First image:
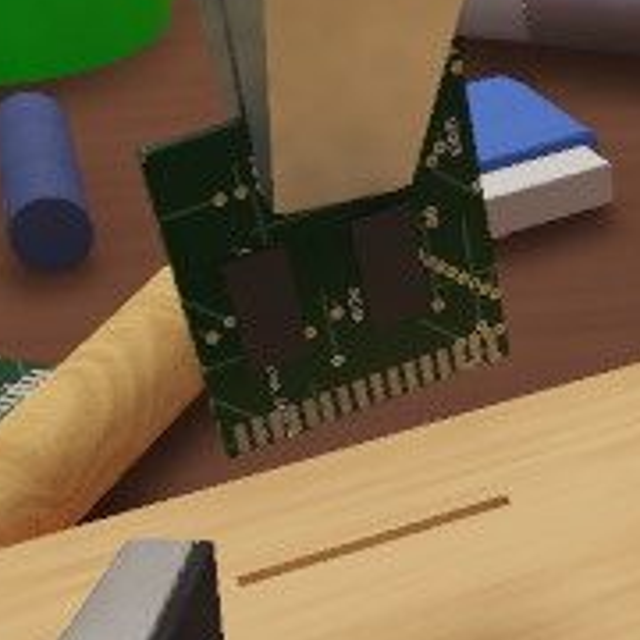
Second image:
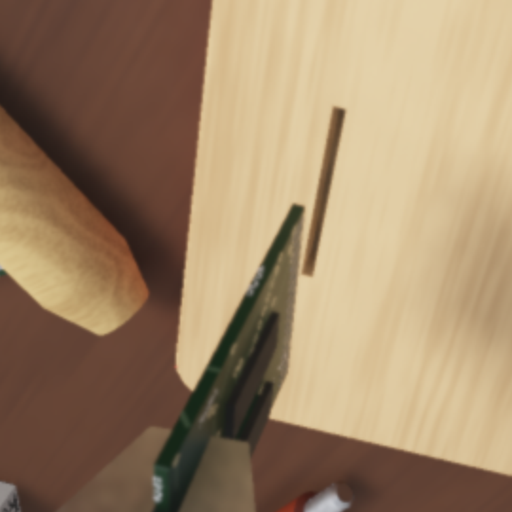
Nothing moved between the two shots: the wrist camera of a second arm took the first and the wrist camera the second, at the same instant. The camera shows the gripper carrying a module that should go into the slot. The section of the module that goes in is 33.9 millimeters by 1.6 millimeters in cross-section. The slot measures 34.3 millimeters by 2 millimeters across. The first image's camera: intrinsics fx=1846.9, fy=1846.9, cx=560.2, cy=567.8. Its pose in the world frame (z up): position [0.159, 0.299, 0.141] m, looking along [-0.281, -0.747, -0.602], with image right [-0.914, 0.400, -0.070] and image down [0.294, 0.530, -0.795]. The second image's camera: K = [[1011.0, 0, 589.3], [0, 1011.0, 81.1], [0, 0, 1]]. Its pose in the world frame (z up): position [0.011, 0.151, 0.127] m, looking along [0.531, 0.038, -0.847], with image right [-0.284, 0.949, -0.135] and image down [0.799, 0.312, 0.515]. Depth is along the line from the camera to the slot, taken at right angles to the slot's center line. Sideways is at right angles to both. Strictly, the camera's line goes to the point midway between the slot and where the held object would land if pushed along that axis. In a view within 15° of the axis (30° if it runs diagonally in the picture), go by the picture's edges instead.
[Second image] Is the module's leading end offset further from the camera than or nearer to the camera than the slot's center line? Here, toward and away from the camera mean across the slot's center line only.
Nearer
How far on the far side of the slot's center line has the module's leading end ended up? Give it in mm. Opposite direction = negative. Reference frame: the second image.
-1.2
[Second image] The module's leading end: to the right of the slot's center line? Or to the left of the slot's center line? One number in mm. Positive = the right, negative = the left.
1.3
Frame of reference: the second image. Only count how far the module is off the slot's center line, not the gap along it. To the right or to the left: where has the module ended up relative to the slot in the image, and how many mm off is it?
To the right, 1.3 mm
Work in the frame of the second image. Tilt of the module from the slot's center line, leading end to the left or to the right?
Right
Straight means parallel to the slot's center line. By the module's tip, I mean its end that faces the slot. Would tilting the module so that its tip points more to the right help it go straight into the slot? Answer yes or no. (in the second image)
no
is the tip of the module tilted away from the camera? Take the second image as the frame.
no
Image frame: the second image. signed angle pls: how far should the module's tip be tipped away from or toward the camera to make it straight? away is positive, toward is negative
+4.2°
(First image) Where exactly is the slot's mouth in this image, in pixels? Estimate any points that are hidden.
(376, 539)
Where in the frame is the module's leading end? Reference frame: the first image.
(370, 403)
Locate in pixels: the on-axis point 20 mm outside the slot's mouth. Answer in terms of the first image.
(357, 404)
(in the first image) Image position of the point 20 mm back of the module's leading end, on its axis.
(334, 247)
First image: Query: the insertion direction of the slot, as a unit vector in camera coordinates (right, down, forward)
[0.04, 0.75, 0.66]
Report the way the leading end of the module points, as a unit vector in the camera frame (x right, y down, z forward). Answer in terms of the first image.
[0.12, 0.76, 0.64]
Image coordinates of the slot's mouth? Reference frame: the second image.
(322, 196)
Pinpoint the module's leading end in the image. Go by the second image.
(290, 292)
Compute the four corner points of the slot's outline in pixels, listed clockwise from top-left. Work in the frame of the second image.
(332, 105), (346, 109), (312, 277), (300, 274)
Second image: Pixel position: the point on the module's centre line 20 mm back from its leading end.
(229, 420)
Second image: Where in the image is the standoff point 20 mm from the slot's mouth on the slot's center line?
(280, 291)
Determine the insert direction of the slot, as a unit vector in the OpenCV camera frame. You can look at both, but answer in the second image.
[0.06, -0.54, 0.84]
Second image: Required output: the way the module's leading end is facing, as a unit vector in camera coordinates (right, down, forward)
[0.12, -0.58, 0.81]
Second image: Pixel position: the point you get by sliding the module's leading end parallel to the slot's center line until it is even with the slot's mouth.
(333, 194)
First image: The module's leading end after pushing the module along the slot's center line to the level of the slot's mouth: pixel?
(388, 544)
